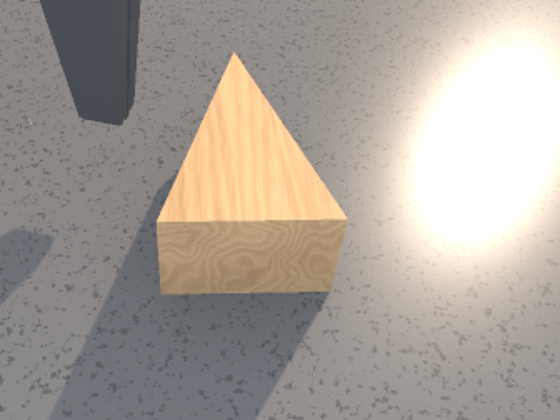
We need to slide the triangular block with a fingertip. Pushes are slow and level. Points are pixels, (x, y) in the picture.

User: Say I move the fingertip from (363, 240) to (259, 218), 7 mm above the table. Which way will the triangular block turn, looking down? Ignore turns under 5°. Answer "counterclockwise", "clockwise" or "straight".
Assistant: clockwise
